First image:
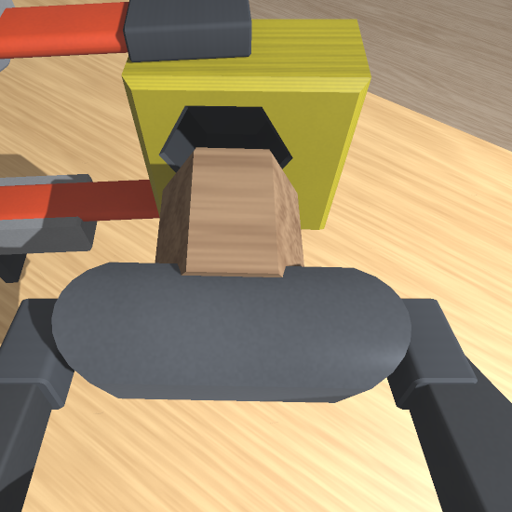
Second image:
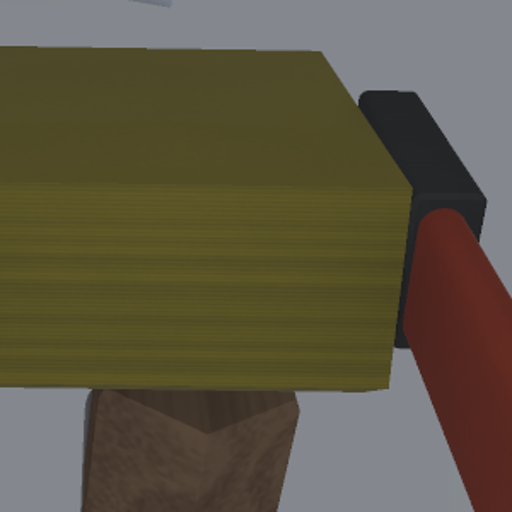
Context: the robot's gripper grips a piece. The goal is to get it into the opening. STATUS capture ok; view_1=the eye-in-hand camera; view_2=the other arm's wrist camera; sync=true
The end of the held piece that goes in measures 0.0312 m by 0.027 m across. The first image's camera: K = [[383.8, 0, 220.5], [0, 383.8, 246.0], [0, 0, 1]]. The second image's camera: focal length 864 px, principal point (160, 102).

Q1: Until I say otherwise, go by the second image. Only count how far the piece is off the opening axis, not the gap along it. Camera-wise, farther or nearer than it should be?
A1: Farther

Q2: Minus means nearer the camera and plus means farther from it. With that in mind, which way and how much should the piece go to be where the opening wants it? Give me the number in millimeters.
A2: -2.0 mm

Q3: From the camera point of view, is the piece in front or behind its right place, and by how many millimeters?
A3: Behind, 2.0 mm

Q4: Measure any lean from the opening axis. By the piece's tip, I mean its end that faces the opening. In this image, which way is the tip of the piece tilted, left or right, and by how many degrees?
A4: Right, 6 degrees

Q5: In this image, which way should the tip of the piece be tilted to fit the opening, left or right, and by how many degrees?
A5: Left, 6 degrees

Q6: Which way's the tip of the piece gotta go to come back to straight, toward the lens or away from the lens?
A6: Away

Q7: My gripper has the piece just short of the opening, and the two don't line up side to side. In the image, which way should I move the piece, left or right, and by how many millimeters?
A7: Left, 0.7 mm

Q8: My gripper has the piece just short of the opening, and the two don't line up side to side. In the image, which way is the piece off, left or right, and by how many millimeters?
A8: Right, 0.7 mm

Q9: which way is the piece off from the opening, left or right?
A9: right
